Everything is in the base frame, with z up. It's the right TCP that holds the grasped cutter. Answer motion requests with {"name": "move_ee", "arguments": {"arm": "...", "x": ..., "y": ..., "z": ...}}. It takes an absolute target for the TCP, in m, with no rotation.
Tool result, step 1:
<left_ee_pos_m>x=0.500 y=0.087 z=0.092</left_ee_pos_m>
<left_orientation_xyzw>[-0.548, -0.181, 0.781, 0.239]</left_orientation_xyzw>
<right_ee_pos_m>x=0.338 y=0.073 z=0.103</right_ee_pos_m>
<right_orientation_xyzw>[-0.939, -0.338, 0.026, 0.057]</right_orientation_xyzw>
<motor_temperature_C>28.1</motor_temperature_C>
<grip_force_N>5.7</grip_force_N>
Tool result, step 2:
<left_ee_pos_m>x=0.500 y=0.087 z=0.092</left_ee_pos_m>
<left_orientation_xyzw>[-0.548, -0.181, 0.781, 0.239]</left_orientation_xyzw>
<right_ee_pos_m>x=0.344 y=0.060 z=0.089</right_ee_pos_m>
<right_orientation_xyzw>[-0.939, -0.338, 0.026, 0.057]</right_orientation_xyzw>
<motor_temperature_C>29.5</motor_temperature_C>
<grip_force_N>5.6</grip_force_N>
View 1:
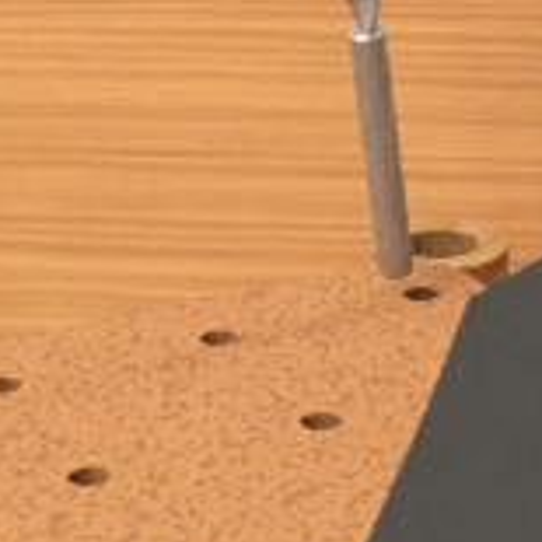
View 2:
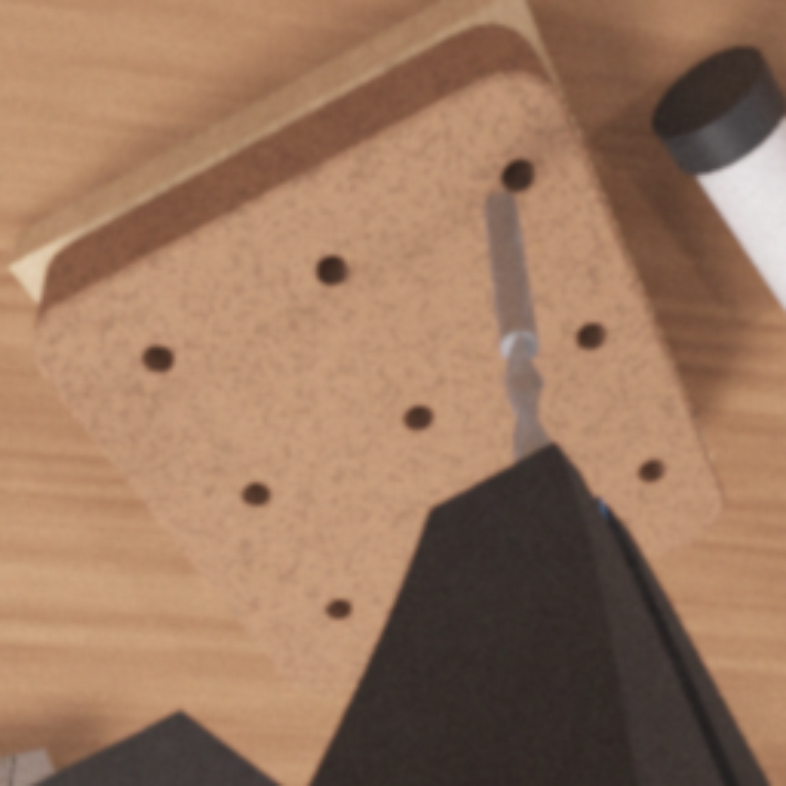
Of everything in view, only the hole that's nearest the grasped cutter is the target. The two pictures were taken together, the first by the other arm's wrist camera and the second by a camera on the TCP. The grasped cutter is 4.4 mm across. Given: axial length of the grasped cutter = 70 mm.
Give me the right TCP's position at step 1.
x=0.338 y=0.073 z=0.103
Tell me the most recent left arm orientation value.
[-0.548, -0.181, 0.781, 0.239]
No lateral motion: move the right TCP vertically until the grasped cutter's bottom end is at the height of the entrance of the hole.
{"name": "move_ee", "arguments": {"arm": "right", "x": 0.344, "y": 0.060, "z": 0.085}}
